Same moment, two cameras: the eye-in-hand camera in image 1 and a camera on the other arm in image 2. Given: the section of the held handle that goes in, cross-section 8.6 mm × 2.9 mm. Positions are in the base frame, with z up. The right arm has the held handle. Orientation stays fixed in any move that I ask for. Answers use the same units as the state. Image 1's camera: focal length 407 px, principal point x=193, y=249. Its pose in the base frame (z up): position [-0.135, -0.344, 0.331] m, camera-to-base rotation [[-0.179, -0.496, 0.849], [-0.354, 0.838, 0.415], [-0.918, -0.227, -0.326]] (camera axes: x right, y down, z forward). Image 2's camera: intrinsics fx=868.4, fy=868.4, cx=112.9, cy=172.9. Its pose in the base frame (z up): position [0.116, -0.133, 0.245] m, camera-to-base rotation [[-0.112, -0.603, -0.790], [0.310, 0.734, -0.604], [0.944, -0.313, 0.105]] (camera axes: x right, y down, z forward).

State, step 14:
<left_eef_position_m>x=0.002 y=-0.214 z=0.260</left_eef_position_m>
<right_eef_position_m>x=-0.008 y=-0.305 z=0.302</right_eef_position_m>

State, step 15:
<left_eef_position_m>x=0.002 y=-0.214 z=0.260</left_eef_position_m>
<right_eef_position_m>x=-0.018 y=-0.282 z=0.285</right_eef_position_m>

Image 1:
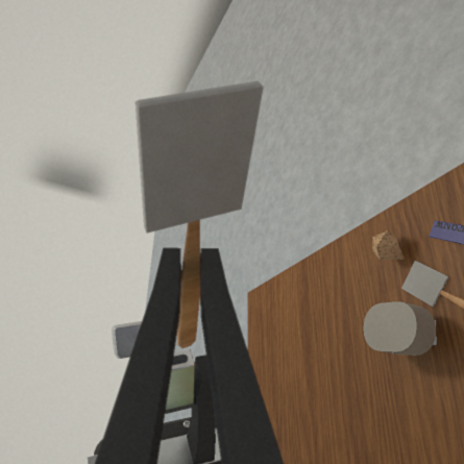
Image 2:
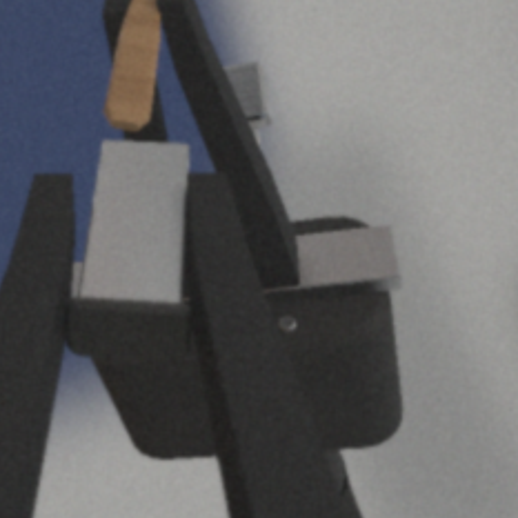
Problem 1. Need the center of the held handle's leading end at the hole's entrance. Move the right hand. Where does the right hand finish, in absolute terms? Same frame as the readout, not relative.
x=-0.017 y=-0.272 z=0.286

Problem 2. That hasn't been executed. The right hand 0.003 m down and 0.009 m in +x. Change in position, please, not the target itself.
x=0.009 y=0.000 z=-0.003
